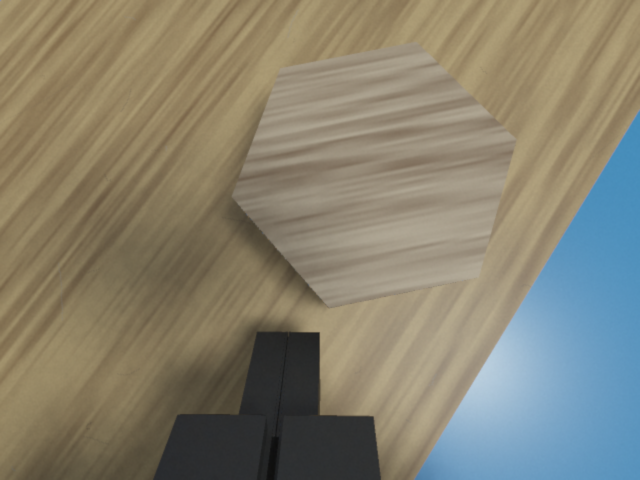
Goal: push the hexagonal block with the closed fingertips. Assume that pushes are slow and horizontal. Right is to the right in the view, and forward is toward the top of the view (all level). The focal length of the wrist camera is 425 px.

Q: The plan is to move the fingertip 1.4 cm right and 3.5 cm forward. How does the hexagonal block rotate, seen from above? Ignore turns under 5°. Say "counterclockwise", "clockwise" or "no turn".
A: no turn

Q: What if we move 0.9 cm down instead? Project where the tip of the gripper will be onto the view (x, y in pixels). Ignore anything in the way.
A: (292, 360)

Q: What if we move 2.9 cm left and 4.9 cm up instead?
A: (87, 402)
